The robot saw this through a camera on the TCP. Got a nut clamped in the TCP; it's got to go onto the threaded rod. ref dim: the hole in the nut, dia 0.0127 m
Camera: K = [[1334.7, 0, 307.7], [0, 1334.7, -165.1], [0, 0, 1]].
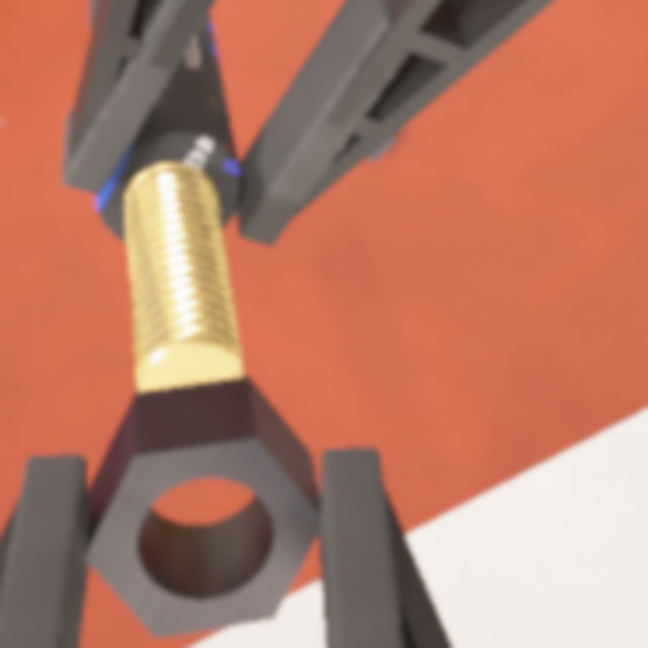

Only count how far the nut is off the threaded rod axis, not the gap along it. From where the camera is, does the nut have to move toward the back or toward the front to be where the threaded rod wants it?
back

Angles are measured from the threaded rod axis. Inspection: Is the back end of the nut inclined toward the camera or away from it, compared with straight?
The back end is inclined 13° toward the camera.
